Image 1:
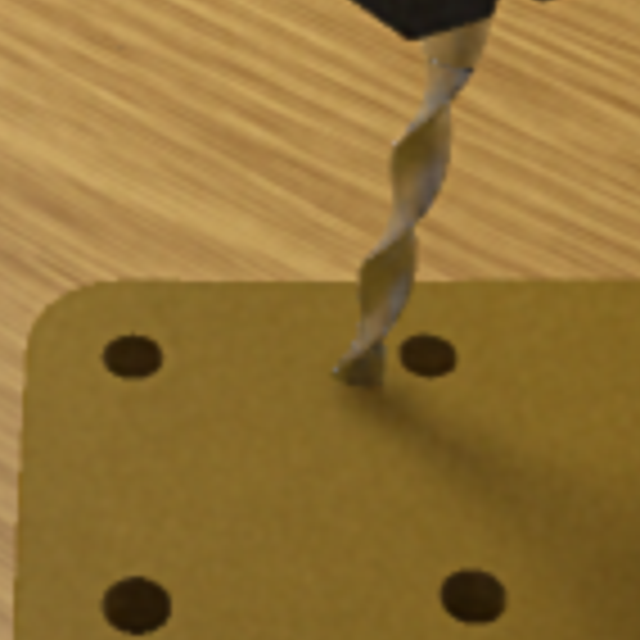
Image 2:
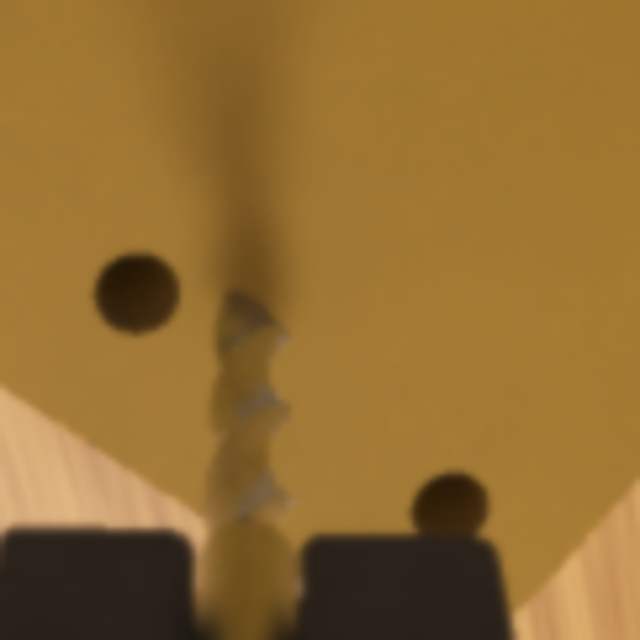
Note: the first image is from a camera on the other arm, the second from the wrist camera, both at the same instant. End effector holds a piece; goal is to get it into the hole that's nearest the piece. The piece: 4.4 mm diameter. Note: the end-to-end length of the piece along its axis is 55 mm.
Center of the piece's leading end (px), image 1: [356, 378]
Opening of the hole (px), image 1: [428, 355]
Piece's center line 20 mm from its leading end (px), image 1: [415, 175]
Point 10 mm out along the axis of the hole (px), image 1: [443, 266]
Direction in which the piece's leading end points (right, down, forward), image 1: [-0.24, 0.83, 0.49]
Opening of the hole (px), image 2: [137, 293]
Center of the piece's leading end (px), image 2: [252, 318]
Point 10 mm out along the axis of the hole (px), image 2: [155, 362]
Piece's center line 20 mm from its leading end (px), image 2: [249, 464]
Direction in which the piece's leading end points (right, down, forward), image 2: [0.01, -0.46, 0.89]
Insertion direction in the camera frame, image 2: [-0.13, -0.48, 0.87]
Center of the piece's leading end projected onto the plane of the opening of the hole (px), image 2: [251, 315]
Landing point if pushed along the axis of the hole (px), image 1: [356, 381]
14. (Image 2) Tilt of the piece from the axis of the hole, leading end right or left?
Right
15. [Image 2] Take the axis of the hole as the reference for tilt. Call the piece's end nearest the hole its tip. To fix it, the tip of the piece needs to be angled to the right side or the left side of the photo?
It needs to be angled to the left side.
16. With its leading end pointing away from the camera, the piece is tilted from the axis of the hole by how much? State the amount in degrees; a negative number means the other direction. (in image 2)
3
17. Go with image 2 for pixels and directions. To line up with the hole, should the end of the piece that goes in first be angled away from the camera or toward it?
toward
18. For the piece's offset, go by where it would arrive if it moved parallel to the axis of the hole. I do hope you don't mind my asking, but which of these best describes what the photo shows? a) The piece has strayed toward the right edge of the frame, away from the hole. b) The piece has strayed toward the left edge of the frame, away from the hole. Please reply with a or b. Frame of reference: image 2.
a
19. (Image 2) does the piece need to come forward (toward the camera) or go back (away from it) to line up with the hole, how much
forward, 3.4 mm
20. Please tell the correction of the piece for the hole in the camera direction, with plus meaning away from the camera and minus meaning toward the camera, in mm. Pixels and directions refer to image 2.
-3.4 mm
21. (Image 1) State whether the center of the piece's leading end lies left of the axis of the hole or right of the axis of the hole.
Left
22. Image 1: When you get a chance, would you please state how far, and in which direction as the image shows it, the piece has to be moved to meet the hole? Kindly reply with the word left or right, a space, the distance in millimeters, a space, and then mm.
right 5.4 mm
